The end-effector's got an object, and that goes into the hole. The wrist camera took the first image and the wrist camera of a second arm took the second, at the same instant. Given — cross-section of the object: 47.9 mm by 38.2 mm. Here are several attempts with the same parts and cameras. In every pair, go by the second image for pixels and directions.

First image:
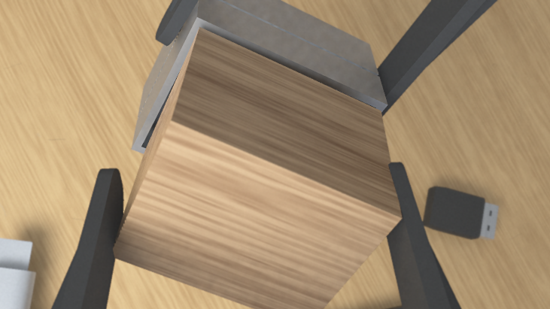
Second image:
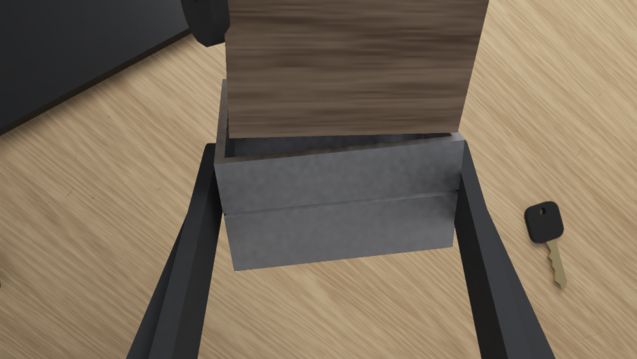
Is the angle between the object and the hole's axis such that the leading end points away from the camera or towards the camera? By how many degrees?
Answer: away, 1.6°

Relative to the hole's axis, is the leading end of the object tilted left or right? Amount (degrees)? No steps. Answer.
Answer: left, 6.3°
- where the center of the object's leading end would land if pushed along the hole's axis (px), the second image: (332, 110)

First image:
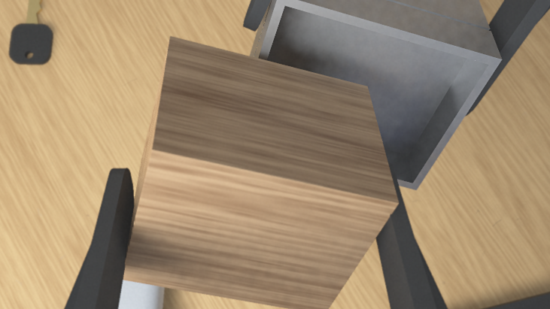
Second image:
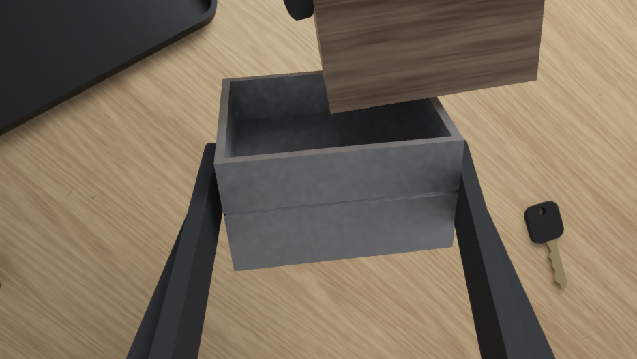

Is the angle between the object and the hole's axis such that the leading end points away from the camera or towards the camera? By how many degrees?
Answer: away, 2.5°

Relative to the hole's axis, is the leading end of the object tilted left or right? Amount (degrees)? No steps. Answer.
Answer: right, 5.1°
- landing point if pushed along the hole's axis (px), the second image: (415, 77)
